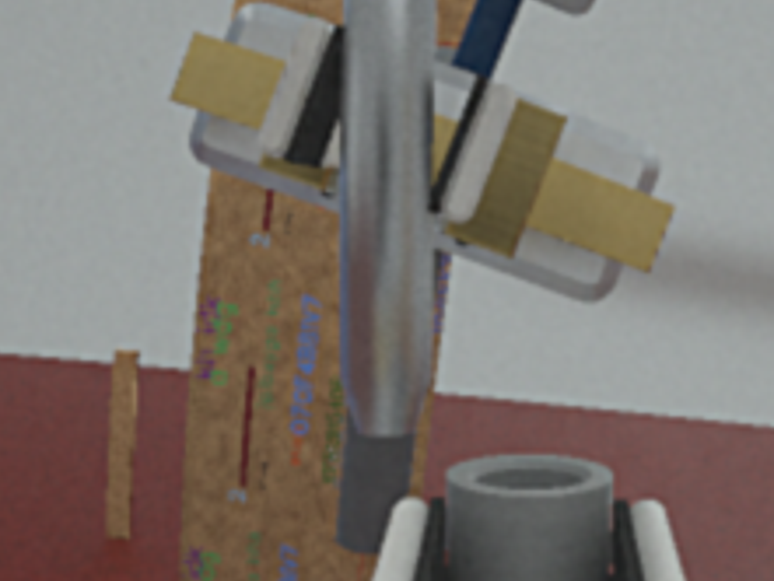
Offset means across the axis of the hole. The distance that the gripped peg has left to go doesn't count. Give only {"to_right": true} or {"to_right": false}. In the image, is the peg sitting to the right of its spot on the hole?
{"to_right": false}
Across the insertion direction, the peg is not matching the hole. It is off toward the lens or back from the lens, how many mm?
Back from the lens, 21.6 mm.
